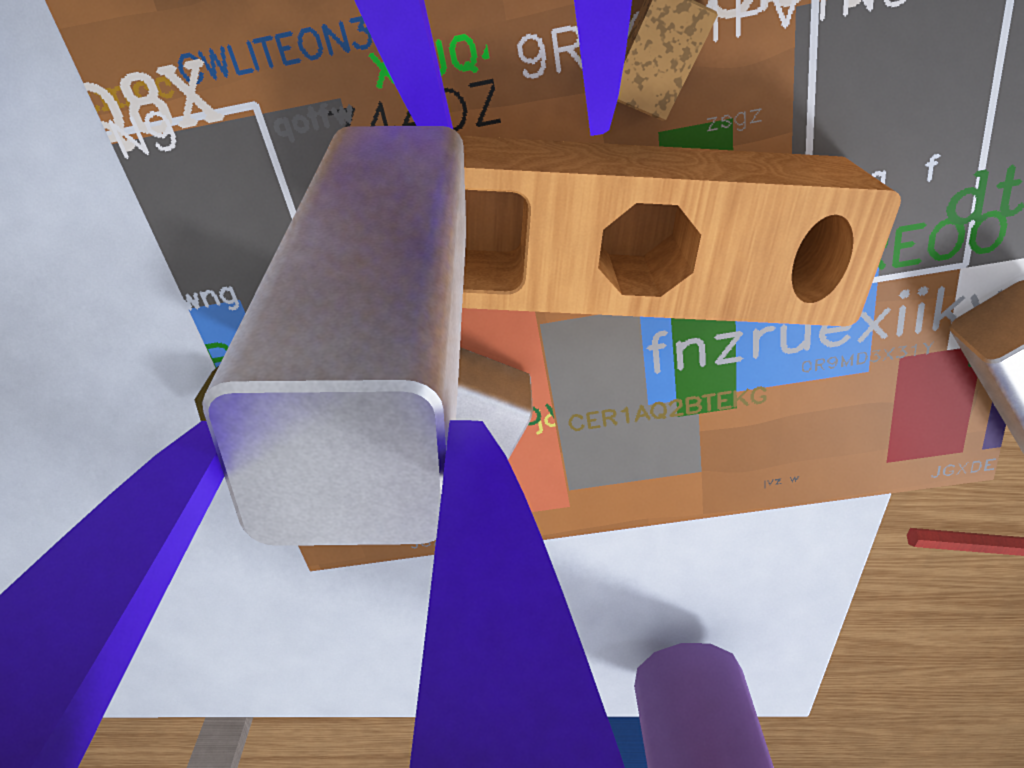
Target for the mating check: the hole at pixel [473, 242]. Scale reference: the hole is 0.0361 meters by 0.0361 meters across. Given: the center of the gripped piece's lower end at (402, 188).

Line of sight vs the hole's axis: 21°
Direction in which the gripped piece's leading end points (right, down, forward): [-0.02, -0.61, 0.79]
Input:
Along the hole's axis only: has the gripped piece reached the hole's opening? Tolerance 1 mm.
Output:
No
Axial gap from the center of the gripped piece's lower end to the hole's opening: 33 mm
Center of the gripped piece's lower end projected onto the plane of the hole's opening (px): (414, 156)
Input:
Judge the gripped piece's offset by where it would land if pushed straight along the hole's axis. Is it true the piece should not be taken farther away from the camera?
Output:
No
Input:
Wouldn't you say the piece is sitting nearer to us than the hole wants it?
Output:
Yes
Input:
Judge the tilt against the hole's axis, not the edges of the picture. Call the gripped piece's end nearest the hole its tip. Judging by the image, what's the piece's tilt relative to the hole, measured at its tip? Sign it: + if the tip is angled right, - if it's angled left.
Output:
-2°
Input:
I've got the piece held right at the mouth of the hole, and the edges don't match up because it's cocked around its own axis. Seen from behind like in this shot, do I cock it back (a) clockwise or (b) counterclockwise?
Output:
a
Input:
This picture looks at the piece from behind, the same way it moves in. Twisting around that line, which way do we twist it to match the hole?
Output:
Clockwise.
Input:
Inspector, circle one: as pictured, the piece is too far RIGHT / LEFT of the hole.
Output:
Left
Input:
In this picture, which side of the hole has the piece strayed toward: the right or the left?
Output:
It has strayed toward the left.
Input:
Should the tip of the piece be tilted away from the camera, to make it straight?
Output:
Yes
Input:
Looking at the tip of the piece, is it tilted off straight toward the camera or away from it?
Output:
Toward
